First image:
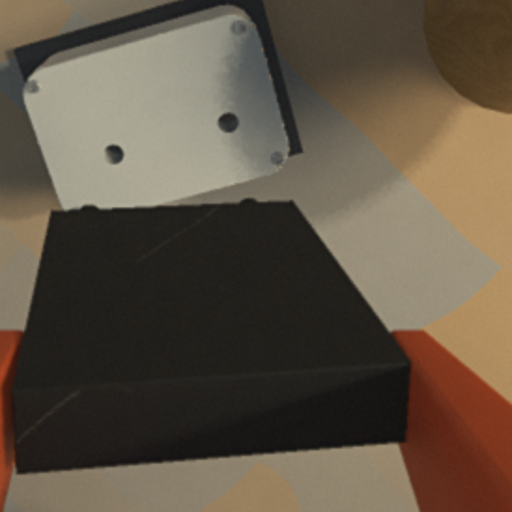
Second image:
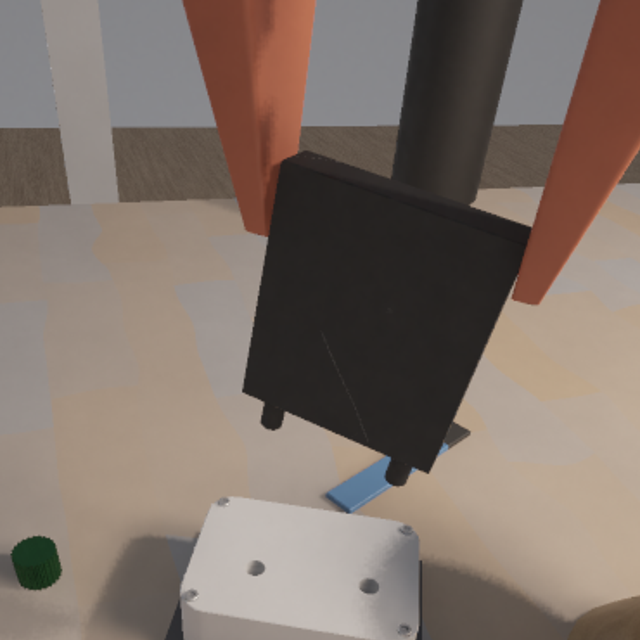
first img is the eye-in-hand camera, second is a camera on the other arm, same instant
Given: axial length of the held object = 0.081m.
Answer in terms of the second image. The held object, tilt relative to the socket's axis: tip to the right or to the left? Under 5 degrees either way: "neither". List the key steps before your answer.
Tip at (331, 451)
50 mm back along its center line: (373, 310)
If it were straight, that would be at (350, 306)
The difference has a component of 23.8 px to the right
At about 3.74 px/mm, that's 23.8 / 3.74 = 6.4 mm
Its rear end leans asin(6.4 / 50) = 7° that way, so its tip points to the left
Answer: Left
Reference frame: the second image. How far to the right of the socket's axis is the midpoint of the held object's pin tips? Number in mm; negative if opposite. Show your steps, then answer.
Tip at (331, 451), socket at (311, 577)
Gap along the axis ≈ 61.6 mm
Pushed straight in, it lands at (315, 579)
Its miss has a component of 3.6 px to the right
Scale that way ≈ 2.65 px/mm
Offset = 3.6 / 2.65 = 1.4 mm
Answer: +1.4
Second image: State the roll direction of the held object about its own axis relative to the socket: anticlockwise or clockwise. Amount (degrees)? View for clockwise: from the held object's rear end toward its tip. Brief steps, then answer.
Across its tip, its midline runs from (261, 420) to (405, 484)
Matched to the socket, that would run from (254, 432) to (408, 470)
So it's rolled about 16° clockwise
Answer: Clockwise, 16 degrees
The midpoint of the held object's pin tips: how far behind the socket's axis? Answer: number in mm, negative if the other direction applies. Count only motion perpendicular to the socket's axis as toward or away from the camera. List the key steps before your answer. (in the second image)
The second image: tip at (331, 451), socket at (311, 577)
The first image: tip at (169, 212), socket at (170, 138)
Let g be the gap along the axis, d the offset away from the second image's camera, and s the offset to the right in the second image
s ≈ 1.3 mm
In the second image it looks 39.7 mm out along the axis: 0.65 g + 0.76 d = 39.7
In the first image it looks 19.9 mm out along the axis: 0.32 g - 0.87 d - 0.37 s = 19.9
Solving: g = 61.9 mm, d = -0.7 mm
Answer: -0.7
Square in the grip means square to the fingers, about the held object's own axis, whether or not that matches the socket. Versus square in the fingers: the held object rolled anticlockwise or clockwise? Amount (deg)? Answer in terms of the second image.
0 degrees
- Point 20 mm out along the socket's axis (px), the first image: (168, 157)
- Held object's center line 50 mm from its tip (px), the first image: (192, 310)
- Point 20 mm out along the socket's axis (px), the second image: (316, 540)
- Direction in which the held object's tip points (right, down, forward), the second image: [-0.19, 0.74, 0.64]
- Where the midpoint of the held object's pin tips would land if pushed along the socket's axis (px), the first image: (174, 139)
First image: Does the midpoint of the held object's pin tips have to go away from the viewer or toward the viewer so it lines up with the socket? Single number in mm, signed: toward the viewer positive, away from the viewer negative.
+0.2
